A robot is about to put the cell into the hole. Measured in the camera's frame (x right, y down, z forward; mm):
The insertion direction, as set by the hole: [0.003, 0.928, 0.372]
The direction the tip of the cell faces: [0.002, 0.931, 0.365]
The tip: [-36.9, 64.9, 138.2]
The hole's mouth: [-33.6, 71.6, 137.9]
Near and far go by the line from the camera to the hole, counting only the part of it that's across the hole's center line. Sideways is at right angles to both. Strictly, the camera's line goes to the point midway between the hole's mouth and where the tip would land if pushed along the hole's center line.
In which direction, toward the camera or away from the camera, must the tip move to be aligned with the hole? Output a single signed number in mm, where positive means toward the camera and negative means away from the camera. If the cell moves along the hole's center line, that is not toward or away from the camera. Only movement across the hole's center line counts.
3.7
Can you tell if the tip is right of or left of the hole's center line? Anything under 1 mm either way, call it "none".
left
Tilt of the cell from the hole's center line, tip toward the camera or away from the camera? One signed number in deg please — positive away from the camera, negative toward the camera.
-0.4
